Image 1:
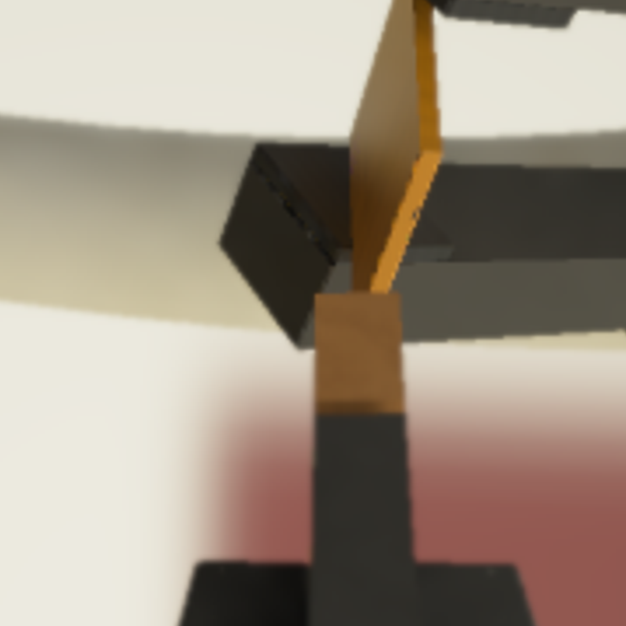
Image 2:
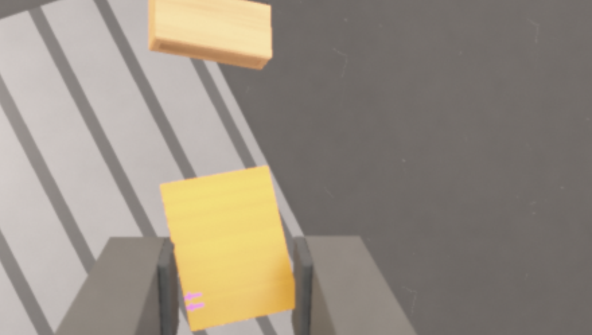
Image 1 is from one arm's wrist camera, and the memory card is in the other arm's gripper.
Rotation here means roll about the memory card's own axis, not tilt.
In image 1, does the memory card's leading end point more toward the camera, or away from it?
toward

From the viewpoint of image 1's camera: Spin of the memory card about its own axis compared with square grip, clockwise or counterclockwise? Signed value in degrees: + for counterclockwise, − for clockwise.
8

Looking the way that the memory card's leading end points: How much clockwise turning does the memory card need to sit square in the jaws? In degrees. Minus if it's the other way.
-8

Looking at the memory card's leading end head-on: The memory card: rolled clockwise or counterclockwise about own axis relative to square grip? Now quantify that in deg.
counterclockwise, 8°
